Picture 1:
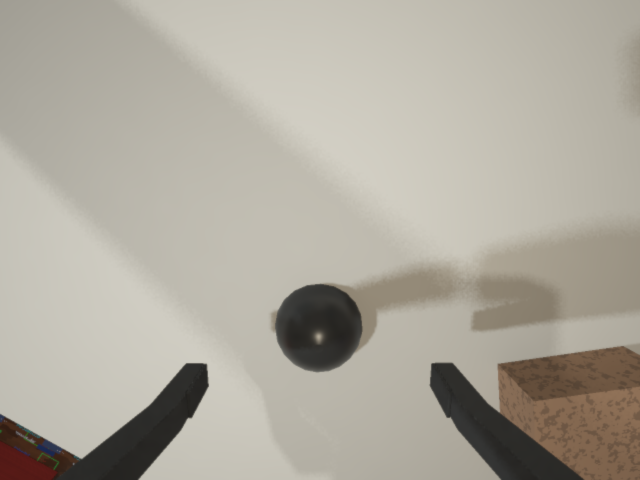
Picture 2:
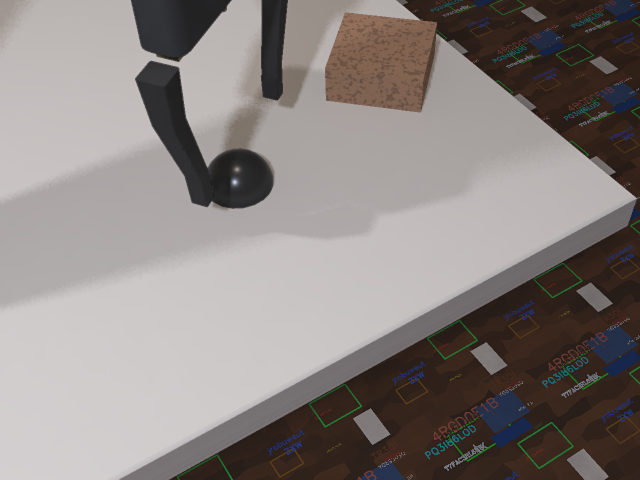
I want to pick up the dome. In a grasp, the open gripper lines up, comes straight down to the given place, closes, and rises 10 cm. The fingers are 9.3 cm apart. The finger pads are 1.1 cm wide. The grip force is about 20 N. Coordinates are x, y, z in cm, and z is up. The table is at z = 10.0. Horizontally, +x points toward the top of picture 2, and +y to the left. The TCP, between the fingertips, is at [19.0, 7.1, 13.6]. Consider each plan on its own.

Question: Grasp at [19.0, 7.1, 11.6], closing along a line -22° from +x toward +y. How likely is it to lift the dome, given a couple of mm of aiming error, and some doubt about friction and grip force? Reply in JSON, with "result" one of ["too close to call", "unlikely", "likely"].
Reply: {"result": "unlikely"}

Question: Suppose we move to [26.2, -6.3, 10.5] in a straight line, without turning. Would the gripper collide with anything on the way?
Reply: Yes
